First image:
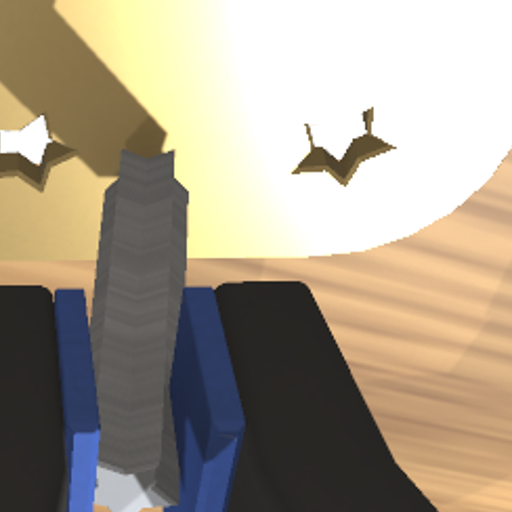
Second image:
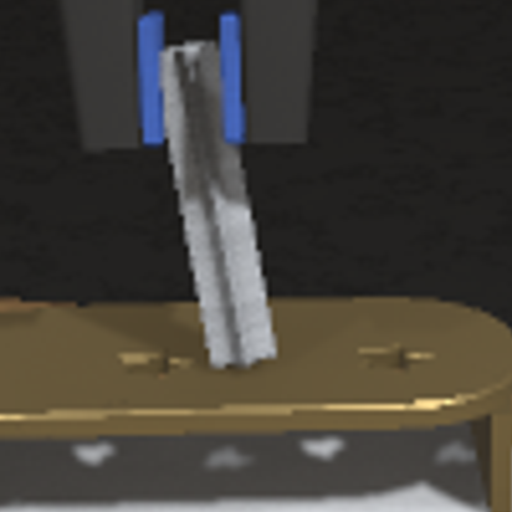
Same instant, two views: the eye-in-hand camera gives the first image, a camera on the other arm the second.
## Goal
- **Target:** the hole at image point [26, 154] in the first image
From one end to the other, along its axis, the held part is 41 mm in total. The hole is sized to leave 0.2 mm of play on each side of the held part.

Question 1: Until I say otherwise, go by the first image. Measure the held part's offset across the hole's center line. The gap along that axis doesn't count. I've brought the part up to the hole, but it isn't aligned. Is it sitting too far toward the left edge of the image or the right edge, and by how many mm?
The right edge, 11.4 mm
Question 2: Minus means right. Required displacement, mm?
11.4 mm
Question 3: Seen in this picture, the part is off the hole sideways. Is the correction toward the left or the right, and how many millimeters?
Toward the left, 11.4 mm
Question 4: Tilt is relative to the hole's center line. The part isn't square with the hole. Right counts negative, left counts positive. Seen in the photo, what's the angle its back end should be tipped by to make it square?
-7.2°
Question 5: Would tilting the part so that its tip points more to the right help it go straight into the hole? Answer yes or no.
no
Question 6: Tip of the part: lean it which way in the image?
Left
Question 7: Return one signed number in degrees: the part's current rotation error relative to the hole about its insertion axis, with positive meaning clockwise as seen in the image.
13.8
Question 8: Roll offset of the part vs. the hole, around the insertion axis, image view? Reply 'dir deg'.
cw 13.8
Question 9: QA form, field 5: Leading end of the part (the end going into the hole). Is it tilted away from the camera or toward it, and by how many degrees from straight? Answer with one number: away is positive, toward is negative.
9.1°
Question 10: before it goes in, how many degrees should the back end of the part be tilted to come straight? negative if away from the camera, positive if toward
-9.1°
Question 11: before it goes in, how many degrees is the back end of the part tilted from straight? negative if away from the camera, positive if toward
+9.1°
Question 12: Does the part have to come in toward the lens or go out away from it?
in
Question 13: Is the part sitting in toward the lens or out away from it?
out
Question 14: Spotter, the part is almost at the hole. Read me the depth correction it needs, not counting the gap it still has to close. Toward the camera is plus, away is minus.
+3.9 mm
